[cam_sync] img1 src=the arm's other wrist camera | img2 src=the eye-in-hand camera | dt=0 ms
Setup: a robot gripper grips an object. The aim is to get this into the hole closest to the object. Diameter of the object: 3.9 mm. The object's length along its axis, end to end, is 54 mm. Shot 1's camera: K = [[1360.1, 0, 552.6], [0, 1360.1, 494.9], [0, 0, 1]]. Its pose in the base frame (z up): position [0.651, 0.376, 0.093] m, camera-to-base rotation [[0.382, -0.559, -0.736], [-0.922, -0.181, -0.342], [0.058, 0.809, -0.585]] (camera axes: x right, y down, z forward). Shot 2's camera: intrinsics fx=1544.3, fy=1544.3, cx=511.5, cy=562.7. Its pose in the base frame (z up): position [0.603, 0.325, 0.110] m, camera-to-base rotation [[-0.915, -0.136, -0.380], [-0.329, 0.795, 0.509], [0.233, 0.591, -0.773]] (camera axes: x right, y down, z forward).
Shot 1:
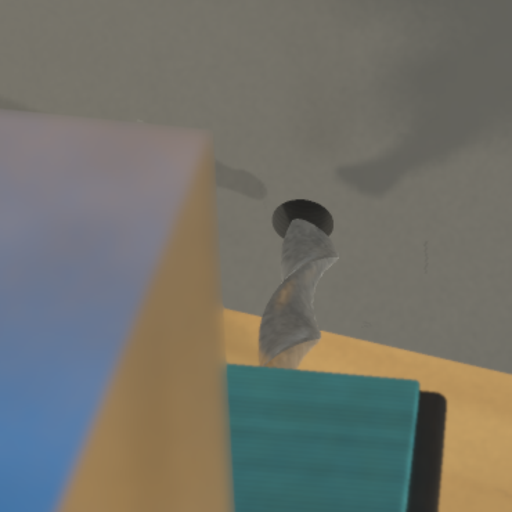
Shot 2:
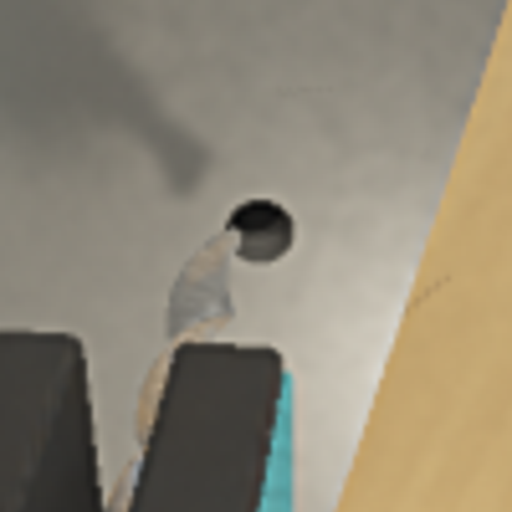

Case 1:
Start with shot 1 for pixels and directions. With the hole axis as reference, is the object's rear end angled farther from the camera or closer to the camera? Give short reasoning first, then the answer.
If it were straight, the object would be seen about 44° from end-on
It's seen about 31° from end-on
Its rear end leans 44 - 31 = 13° closer to the camera, so its leading end points farther from the camera
Answer: Closer
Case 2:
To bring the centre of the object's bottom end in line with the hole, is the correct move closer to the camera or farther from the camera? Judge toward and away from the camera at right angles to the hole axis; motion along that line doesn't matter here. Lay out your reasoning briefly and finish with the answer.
Shot 1: leading end at (313, 238), hole at (302, 222)
Shot 2: leading end at (218, 250), hole at (260, 232)
Let g be the gap along the axis, d the offset away from shot 1's camera, and s the offset to the right in shot 1
s ≈ 0.8 mm
In shot 1 it looks 1.0 mm out along the axis: 0.68 g + 0.73 d = 1.0
In shot 2 it looks -2.7 mm across the axis (right is positive): 0.96 d + 0.27 s = -2.7
Solving: g = 4.7 mm, d = -3.0 mm
Answer: Farther
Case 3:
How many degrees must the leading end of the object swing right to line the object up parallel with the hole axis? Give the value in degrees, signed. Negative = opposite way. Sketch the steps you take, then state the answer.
Leading end at (313, 238)
10 mm back along its center line: (293, 319)
If it were straight, that would be at (306, 346)
The difference has a component of 14.8 px left
At about 15.91 px/mm, that's 14.8 / 15.91 = 0.9 mm
Its rear end leans asin(0.9 / 10) = 5° that way, so its leading end points right
Answer: -5
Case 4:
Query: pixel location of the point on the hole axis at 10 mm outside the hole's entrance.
(295, 323)
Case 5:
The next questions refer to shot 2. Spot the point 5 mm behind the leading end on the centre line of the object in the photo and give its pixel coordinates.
(206, 294)
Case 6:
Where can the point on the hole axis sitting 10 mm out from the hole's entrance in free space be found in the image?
(278, 305)
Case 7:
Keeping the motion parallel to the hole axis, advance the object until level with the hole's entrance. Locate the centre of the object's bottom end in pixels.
(211, 218)
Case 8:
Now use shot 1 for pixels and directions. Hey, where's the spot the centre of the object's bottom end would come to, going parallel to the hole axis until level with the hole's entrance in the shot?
(316, 191)
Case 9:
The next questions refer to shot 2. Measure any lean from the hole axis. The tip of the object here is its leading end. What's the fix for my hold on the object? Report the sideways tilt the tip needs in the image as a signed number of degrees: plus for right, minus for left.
-13°
